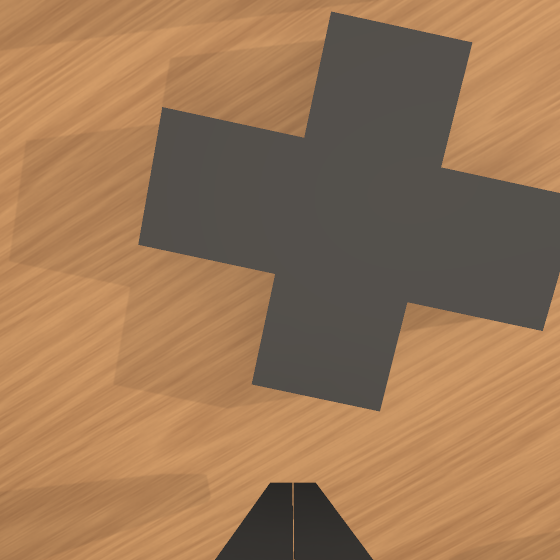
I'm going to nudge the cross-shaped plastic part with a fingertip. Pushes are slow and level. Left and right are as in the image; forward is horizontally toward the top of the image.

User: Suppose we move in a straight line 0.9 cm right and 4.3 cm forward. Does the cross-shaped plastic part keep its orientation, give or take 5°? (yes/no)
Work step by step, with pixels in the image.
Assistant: The push goes from (293, 494) to (332, 321).
In the image, it goes mostly up.
The center of mass is at (351, 220).
The push's line passes through the center of mass.
Pushing up, through the center of mass, slides it with almost no turn.
Answer: yes
